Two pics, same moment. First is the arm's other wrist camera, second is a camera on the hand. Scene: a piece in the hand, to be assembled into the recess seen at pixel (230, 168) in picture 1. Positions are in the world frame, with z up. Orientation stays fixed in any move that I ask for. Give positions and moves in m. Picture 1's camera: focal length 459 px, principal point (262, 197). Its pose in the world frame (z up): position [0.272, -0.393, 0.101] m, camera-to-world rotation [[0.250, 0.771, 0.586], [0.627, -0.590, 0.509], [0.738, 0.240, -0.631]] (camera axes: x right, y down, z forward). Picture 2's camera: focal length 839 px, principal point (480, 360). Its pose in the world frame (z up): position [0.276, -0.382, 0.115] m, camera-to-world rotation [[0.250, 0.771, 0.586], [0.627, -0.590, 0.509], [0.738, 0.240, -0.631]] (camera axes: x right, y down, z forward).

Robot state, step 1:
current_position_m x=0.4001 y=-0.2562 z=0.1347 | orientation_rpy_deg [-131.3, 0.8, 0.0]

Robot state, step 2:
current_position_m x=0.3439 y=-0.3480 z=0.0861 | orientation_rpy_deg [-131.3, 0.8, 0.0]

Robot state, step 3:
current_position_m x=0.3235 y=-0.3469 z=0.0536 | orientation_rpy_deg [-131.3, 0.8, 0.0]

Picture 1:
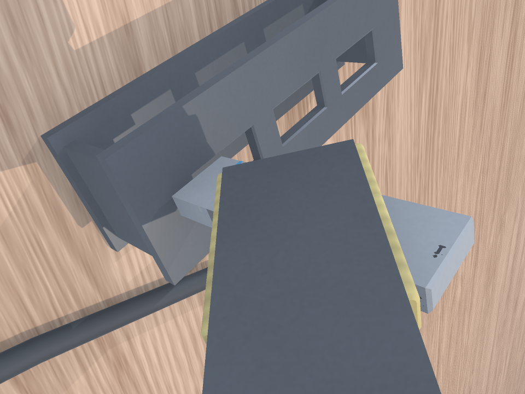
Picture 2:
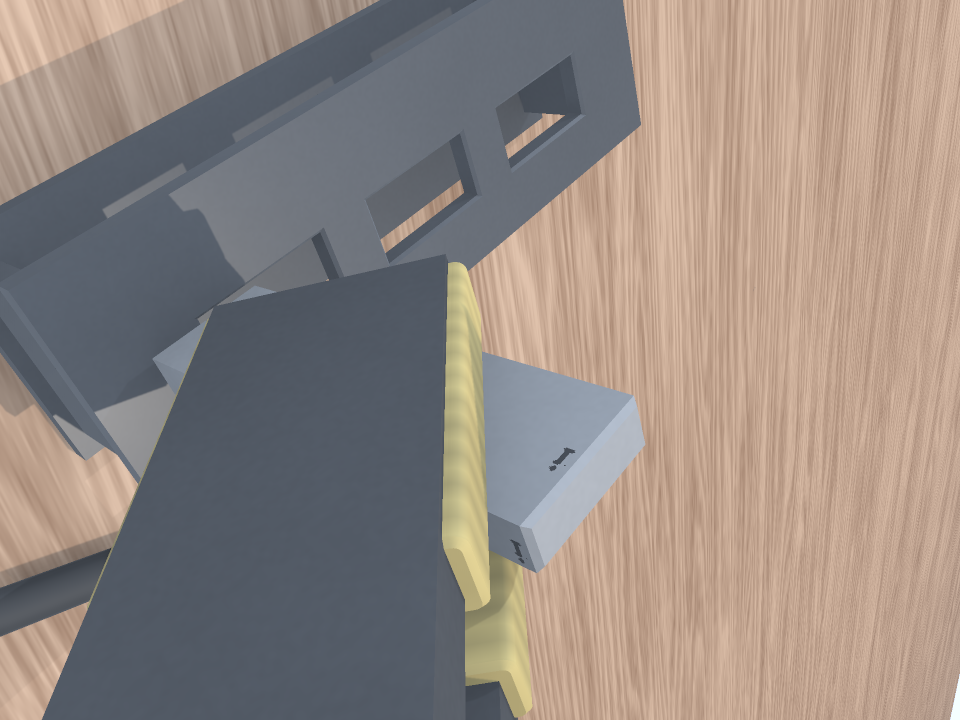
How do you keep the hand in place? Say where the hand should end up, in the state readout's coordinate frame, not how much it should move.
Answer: x=0.3235 y=-0.3469 z=0.0536

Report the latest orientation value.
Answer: [-131.3, 0.8, 0.0]

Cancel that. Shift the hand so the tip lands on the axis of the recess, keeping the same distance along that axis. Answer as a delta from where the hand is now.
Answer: x=0.0028 y=0.0100 z=0.0000
